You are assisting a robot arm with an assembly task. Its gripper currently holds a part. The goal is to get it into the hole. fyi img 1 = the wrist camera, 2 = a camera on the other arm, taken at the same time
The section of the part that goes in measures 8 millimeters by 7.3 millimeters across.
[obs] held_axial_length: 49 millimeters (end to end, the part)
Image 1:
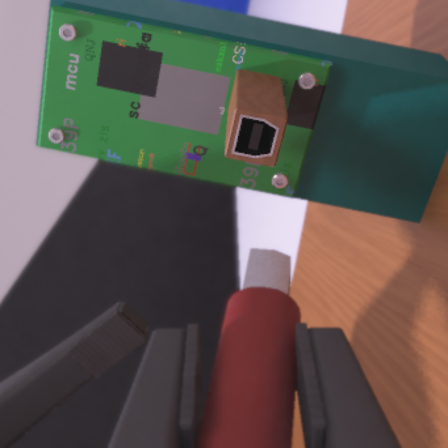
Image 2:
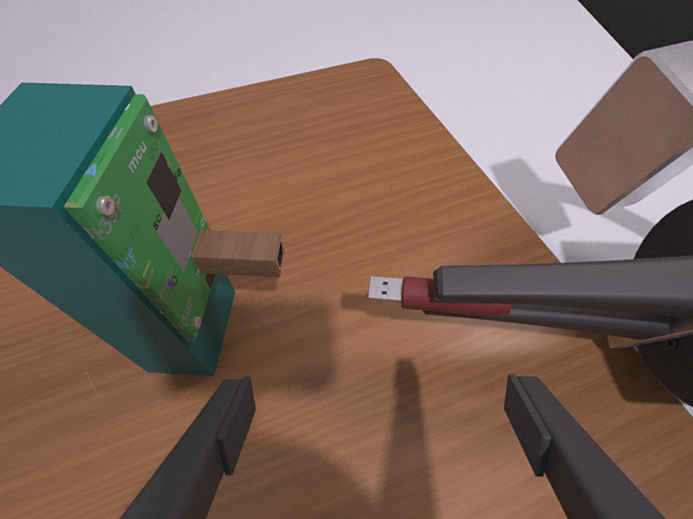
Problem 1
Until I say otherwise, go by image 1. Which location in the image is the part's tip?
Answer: (270, 266)
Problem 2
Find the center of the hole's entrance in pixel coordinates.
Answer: (255, 138)
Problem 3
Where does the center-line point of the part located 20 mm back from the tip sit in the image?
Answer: (258, 347)
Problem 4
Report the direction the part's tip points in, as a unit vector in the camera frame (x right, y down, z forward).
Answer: [0.20, -0.45, 0.87]
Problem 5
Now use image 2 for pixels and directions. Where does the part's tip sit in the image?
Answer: (370, 289)
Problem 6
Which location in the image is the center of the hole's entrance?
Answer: (280, 255)
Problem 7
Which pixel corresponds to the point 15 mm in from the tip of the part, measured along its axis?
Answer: (410, 293)
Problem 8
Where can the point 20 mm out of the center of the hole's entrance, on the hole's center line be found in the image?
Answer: (332, 258)
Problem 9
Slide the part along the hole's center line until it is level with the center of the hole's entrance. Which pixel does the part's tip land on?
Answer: (277, 285)
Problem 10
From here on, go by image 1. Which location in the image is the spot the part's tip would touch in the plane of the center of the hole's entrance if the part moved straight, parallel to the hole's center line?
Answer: (265, 181)
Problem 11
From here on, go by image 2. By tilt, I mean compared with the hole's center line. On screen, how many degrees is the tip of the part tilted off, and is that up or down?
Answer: 2°, up
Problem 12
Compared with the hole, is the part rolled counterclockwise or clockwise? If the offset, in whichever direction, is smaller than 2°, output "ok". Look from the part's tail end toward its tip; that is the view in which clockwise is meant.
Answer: Counterclockwise
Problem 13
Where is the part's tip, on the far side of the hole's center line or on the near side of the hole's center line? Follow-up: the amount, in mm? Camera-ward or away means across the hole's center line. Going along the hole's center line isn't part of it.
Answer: 1 mm to the near side
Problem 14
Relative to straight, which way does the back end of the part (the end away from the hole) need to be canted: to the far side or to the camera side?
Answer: Far side
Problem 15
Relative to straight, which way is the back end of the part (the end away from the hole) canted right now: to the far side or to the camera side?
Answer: Camera side
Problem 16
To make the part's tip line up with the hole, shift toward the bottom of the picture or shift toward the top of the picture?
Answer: Up
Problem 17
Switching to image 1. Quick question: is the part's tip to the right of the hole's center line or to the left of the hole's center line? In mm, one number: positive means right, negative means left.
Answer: 2
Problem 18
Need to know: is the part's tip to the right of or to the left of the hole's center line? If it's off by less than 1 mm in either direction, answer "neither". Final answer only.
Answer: Right
